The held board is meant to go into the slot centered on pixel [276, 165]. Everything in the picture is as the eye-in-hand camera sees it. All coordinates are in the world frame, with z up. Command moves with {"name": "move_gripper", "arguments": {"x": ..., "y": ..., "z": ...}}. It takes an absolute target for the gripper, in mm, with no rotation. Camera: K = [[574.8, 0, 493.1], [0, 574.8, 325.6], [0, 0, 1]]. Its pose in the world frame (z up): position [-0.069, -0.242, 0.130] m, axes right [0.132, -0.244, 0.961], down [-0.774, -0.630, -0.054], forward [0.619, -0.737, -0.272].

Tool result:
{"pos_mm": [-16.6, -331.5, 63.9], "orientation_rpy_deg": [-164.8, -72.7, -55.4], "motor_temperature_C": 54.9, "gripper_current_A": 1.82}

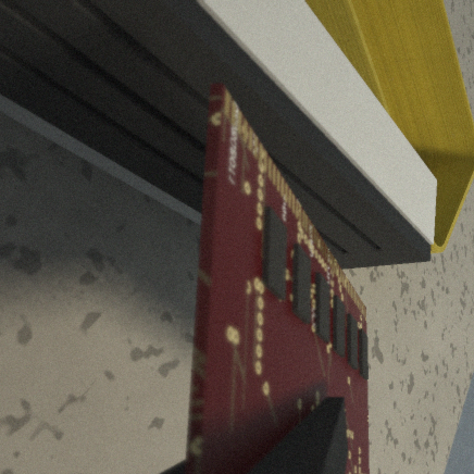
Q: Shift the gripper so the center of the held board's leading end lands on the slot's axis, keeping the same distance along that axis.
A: {"name": "move_gripper", "arguments": {"x": -17.9, "y": -328.5, "z": 53.6}}

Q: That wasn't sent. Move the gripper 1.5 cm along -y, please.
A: {"name": "move_gripper", "arguments": {"x": -16.6, "y": -346.5, "z": 63.9}}
